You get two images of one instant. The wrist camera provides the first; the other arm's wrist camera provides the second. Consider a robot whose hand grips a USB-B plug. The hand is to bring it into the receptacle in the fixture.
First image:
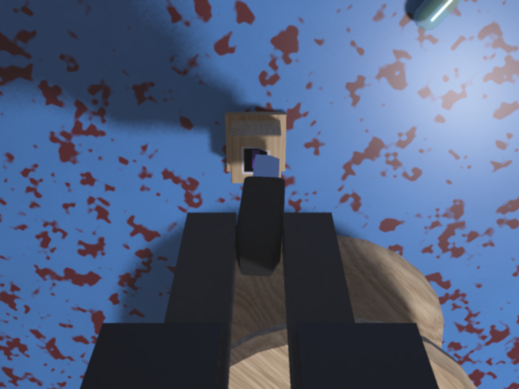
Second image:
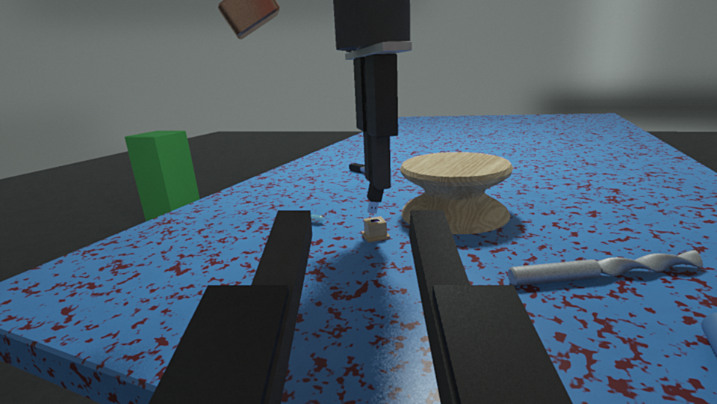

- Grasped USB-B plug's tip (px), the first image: (267, 164)
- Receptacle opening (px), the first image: (255, 160)
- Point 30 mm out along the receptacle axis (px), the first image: (255, 207)
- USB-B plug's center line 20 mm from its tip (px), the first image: (262, 209)
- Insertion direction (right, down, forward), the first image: [0.00, -0.49, 0.87]
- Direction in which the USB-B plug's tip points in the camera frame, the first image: [0.08, -0.67, 0.74]
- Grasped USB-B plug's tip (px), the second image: (371, 212)
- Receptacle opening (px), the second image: (374, 220)
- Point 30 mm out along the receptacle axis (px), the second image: (373, 188)
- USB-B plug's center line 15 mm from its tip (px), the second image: (374, 196)
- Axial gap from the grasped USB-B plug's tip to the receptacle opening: 7.1 mm
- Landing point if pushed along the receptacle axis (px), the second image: (371, 219)
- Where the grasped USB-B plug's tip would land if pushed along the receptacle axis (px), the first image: (267, 155)

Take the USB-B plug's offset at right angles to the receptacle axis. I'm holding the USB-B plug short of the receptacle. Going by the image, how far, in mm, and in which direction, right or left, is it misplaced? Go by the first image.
3.8 mm, right

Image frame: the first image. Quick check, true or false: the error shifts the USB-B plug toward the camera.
True

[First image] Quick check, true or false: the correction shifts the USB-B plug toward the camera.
False

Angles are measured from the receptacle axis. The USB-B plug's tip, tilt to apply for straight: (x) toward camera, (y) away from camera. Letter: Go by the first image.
y

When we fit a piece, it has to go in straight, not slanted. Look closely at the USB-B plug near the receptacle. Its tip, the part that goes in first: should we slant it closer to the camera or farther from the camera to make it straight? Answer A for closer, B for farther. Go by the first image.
B

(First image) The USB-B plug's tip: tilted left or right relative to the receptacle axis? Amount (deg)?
Right, 5 deg
